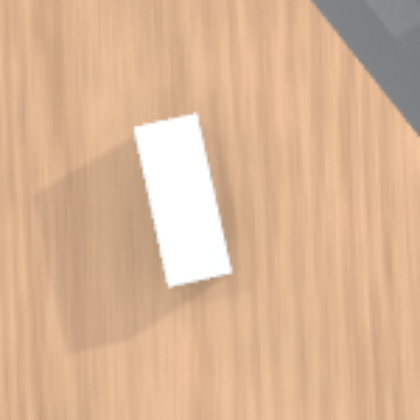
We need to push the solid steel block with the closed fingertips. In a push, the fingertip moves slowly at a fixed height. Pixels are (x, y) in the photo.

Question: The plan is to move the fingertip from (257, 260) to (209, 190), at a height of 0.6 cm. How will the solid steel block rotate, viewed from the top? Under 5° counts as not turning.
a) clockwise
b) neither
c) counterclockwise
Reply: b
